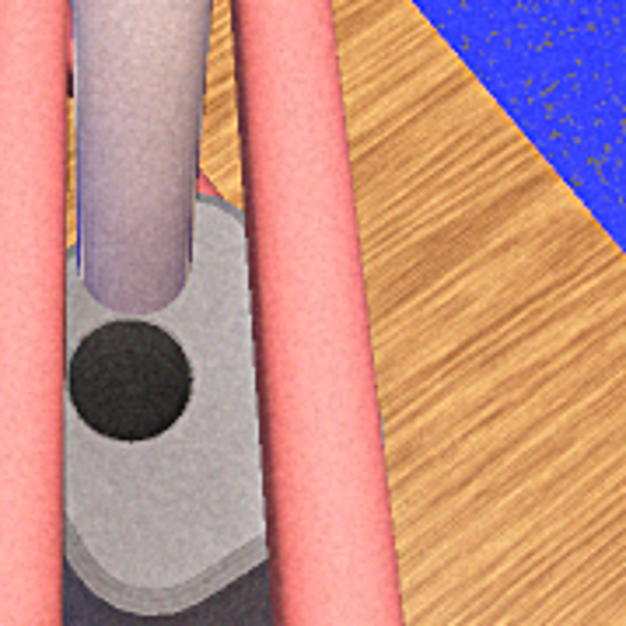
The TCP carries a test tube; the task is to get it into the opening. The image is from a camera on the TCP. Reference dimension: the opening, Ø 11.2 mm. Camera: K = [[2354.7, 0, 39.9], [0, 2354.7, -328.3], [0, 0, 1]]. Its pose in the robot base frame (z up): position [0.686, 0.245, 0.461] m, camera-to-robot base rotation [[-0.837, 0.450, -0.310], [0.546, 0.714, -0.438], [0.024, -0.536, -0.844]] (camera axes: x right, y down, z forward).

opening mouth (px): (129, 378)
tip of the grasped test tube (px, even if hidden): (133, 264)
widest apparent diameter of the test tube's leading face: 102 px
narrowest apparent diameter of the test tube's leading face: 97 px
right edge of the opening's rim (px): (191, 381)
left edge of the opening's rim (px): (68, 375)
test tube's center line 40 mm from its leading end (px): (141, 36)
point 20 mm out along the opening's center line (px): (132, 297)
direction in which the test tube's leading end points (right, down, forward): [0.02, 0.58, 0.81]
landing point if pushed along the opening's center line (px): (130, 388)
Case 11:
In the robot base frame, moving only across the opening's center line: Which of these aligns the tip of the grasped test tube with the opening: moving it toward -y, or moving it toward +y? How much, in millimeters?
-y, 0.7 mm
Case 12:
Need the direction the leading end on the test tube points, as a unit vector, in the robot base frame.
[-0.01, 0.07, -1.00]
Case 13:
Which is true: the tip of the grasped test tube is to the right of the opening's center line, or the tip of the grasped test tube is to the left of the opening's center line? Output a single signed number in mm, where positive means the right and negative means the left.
0.1
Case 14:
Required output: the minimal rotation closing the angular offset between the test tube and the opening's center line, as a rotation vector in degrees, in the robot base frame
[0, 0, 0]
